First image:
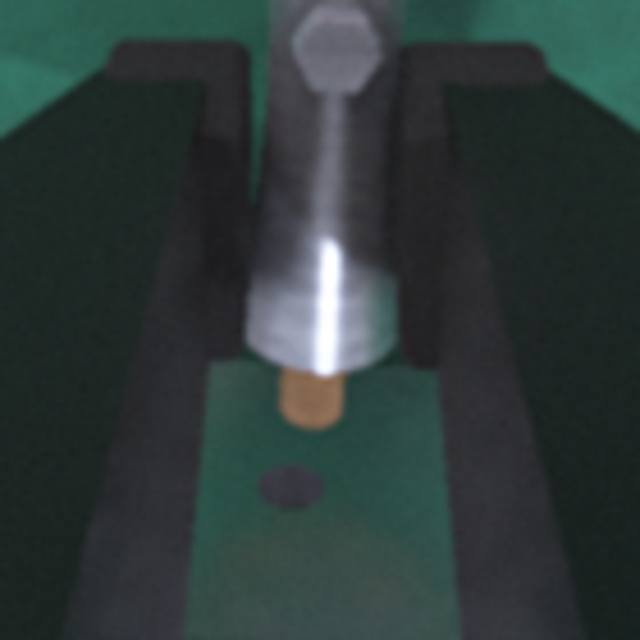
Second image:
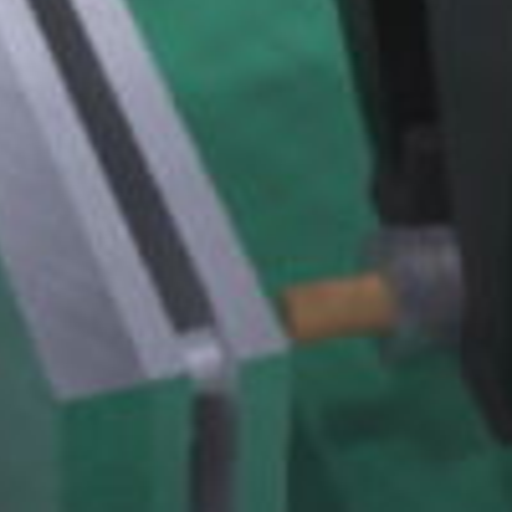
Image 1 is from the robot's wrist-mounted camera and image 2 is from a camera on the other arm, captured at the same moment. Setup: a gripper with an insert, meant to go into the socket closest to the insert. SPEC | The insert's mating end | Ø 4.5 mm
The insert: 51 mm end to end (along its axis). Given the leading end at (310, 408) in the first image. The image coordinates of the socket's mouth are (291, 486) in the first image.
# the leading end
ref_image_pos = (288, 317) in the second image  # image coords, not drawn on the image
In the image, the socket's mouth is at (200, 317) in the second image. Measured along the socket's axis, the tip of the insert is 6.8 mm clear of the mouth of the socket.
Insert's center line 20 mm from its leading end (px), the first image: (326, 171)
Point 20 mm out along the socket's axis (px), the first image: (290, 259)
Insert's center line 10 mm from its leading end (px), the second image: (410, 297)
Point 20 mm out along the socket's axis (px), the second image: (439, 267)
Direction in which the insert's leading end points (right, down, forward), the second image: [-0.98, 0.14, -0.10]
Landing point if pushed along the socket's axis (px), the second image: (206, 335)
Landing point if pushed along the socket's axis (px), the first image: (310, 483)
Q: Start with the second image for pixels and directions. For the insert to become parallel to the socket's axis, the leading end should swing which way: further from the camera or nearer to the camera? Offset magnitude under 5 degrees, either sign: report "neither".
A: neither
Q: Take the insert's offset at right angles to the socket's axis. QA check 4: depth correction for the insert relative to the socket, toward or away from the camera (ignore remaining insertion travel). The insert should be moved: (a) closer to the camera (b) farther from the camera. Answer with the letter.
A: b
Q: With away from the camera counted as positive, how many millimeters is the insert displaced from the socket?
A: -1 mm
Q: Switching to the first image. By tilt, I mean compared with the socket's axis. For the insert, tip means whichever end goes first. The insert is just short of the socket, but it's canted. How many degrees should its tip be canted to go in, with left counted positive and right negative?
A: -3.1°
